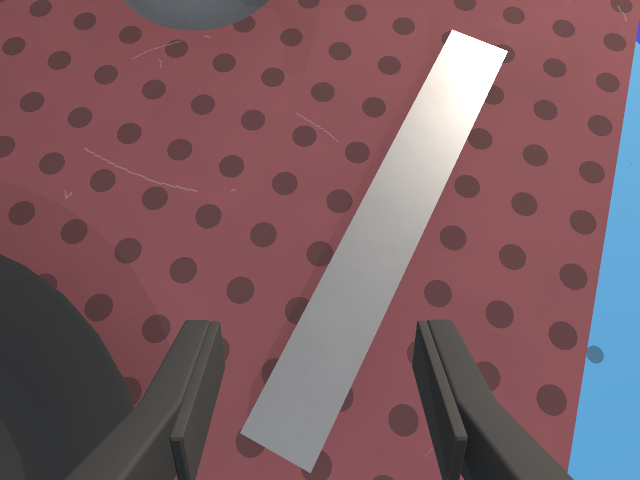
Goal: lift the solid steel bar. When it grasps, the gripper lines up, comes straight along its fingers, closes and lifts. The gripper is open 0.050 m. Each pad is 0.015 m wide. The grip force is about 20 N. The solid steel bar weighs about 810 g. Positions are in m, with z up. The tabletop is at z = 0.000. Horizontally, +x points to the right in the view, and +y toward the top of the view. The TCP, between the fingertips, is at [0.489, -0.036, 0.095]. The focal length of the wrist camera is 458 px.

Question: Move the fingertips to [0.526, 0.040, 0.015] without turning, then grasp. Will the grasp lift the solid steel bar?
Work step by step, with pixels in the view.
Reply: Open fingertips: [343, 201] and [447, 201]
Their height above the table: 0.015 m
Way in: clear.
The fingers overlap it by 0.005 m from their tips.
They meet a corner or a slope.
That's too steep for friction to hold.
Answer: No.

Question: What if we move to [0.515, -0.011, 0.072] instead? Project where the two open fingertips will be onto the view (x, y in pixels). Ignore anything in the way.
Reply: [321, 274] and [474, 274]

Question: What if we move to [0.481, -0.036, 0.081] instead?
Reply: [206, 349] and [377, 349]
